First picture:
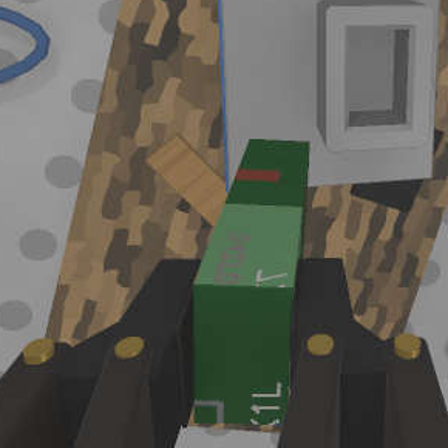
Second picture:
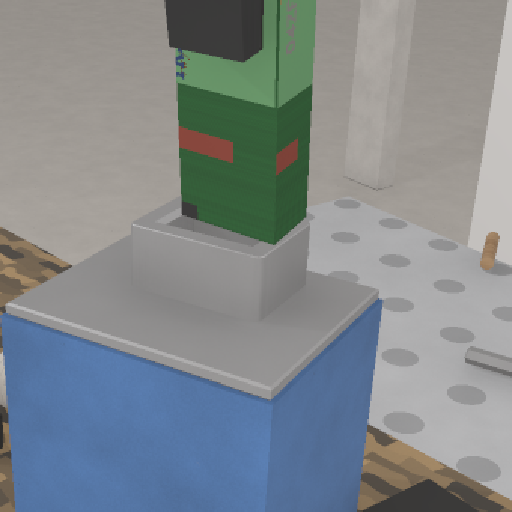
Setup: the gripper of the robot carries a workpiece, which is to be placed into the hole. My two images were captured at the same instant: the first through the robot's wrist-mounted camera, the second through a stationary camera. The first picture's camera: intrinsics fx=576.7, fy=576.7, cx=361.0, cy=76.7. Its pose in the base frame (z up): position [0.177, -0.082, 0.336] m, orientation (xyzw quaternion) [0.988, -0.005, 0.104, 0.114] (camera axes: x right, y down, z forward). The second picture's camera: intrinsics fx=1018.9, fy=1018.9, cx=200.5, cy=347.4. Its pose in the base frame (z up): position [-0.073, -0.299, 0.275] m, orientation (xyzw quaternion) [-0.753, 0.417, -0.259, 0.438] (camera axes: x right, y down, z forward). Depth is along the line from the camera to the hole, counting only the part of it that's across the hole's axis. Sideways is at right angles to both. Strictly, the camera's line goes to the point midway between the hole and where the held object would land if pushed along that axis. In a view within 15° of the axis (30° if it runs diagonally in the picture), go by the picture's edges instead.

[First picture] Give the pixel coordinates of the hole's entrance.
(379, 79)
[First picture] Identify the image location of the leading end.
(278, 187)
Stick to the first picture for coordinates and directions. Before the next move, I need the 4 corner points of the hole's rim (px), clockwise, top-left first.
(350, 31), (410, 30), (407, 125), (349, 128)
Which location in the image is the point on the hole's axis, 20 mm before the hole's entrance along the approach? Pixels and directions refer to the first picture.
(394, 93)
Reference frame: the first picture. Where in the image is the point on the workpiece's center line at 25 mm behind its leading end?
(269, 226)
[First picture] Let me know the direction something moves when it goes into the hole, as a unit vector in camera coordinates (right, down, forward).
[-0.21, -0.22, 0.95]
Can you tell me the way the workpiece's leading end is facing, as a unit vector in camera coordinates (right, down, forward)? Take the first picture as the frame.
[-0.04, -0.27, 0.96]
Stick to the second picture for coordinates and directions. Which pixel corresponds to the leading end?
(243, 216)
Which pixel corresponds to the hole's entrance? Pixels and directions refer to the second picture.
(221, 222)
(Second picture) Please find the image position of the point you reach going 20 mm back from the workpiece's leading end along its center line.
(244, 158)
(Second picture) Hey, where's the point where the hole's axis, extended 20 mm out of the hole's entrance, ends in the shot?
(223, 169)
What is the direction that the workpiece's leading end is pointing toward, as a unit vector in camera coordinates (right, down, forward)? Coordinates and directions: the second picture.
[0.02, 0.79, 0.62]
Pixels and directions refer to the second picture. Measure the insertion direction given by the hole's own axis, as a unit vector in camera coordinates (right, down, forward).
[-0.03, 0.88, 0.48]
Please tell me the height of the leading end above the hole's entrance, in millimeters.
21.6
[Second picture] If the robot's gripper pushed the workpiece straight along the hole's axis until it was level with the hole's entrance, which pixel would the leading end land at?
(240, 280)
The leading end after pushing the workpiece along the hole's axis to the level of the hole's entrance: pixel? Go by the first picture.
(274, 163)
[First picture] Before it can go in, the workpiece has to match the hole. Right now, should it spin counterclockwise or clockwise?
counterclockwise
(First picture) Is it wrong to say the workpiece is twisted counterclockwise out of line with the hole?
Yes
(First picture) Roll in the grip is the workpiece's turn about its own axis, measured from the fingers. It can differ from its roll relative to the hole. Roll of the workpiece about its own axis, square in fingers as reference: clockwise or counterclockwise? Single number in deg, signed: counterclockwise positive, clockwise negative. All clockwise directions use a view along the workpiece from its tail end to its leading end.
-3
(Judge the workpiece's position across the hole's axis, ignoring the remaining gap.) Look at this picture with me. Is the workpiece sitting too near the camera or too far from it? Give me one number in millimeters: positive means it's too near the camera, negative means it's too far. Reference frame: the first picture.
-10.0 mm
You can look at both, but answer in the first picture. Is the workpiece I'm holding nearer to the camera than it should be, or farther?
It's farther than it should be.
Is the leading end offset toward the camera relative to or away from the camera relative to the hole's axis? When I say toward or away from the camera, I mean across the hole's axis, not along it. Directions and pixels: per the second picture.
toward
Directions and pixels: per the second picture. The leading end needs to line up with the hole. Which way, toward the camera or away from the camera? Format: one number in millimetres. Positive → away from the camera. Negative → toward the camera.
48.5
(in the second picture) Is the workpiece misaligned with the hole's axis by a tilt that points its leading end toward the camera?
no
